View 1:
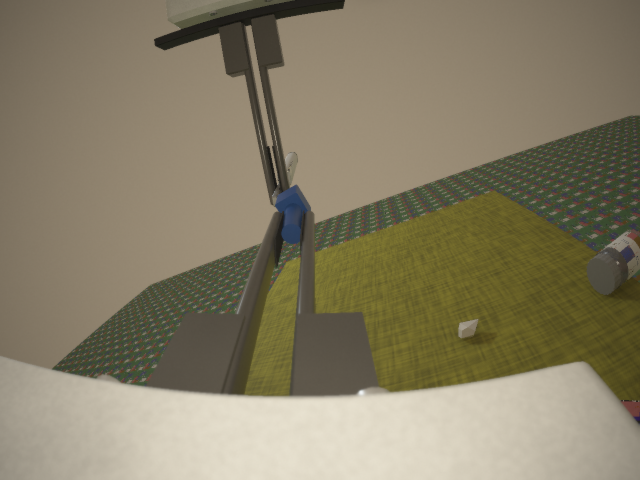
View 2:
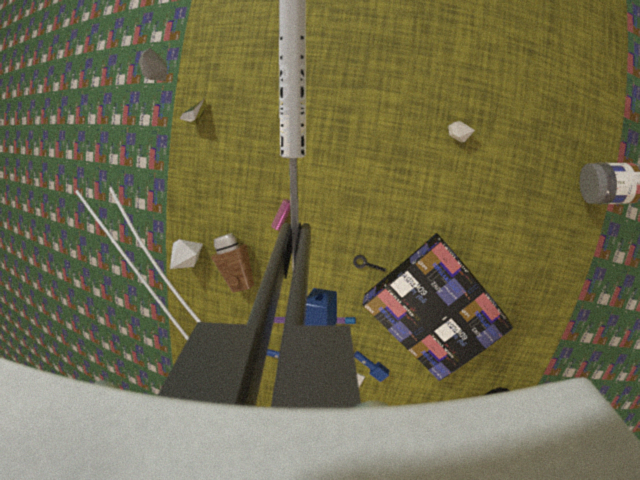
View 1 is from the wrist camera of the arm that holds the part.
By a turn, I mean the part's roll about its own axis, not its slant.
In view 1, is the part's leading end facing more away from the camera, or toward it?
away
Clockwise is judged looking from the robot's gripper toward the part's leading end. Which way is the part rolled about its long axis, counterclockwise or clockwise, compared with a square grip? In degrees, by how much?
counterclockwise, 28°
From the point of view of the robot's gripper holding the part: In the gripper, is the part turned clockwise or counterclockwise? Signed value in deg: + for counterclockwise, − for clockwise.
28
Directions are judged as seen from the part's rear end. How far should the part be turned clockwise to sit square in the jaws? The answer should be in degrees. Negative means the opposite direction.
28
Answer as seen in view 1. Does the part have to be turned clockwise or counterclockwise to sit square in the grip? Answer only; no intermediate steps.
clockwise
